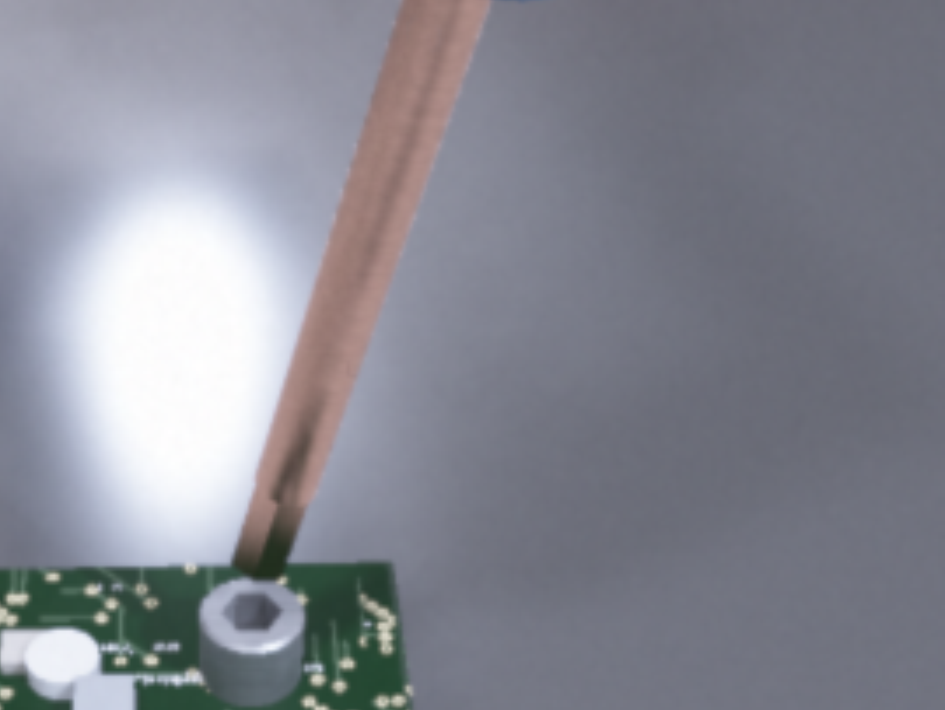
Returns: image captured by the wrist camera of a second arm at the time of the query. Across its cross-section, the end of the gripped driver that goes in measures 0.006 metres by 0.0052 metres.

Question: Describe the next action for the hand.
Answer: Swing the gripped driver's upper end 13° left, pivoting on its tip. Turn it 14° clockwise, as seen from its upper end. Shift the gripped driver 0.6 mm to the far side. Then push it straight in.
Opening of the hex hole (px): (251, 612)
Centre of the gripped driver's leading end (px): (258, 565)
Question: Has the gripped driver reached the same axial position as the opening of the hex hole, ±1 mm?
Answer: No
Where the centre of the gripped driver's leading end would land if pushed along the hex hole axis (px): (256, 616)
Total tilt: 13°
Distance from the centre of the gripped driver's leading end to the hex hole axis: 0.8 mm
